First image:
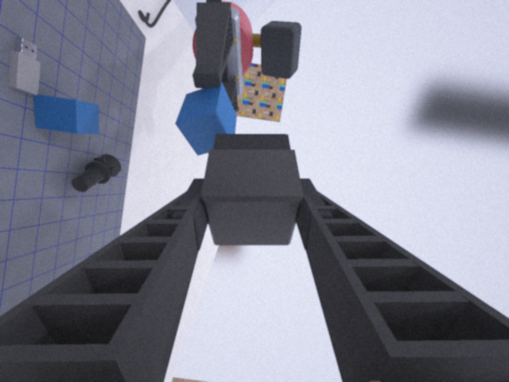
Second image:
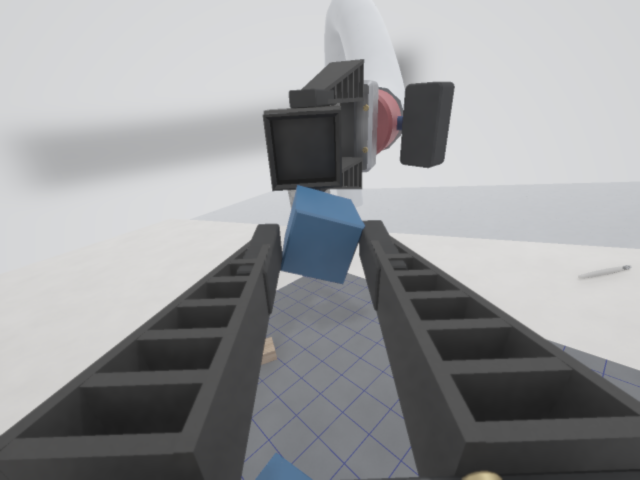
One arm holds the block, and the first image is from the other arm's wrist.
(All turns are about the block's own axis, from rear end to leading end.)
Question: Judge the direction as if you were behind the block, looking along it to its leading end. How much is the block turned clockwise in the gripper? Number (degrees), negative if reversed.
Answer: 17.7
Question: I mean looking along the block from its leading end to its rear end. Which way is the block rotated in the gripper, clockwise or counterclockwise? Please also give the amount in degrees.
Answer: Counterclockwise, 17.7 degrees
